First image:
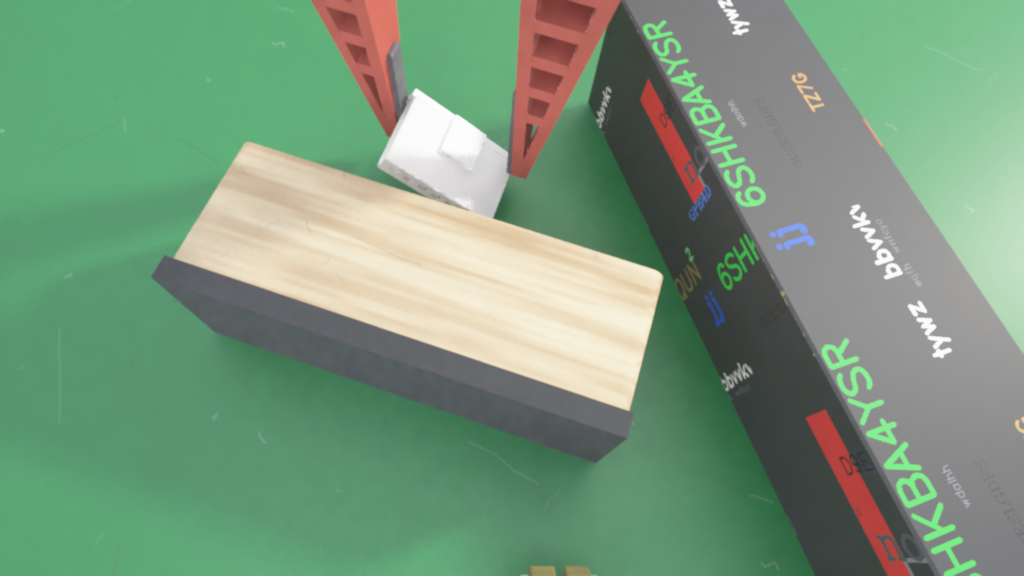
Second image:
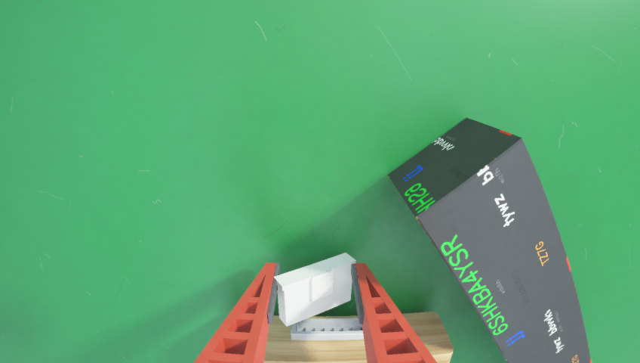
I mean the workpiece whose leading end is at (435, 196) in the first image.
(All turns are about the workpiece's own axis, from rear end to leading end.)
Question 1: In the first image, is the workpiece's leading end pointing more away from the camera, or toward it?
Toward
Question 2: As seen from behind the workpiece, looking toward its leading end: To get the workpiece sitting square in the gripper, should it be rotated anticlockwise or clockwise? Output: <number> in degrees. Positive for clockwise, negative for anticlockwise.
31.8
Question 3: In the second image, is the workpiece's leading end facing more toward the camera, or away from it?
Away
